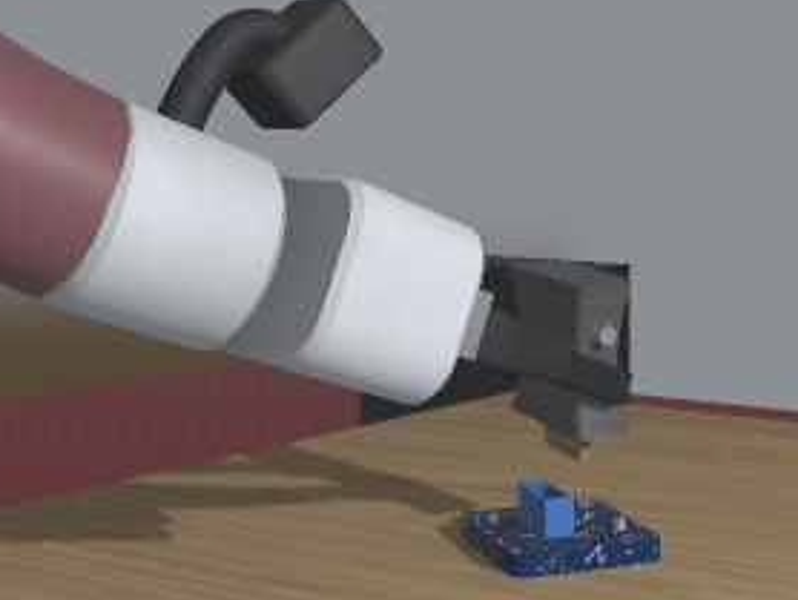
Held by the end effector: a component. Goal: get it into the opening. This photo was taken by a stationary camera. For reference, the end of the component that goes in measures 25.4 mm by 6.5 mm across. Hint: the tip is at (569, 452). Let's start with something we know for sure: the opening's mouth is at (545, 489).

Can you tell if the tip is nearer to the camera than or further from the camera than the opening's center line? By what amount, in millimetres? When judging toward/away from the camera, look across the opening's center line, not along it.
Hard to tell from this view: somewhere between 2.0 mm further and 23.0 mm further. I'd look again from closer, or from another side.

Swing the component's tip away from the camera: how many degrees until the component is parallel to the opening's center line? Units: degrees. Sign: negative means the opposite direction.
-6.2

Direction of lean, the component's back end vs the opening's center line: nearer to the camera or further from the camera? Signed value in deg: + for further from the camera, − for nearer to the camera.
-6.2

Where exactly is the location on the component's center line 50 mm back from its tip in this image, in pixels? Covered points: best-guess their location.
(569, 328)

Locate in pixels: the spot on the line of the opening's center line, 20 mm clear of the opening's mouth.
(545, 439)

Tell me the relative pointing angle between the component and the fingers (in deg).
65.6°

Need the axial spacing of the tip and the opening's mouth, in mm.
12.7 mm

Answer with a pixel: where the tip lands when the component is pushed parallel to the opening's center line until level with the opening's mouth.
(569, 483)

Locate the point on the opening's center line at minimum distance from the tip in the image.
(545, 458)
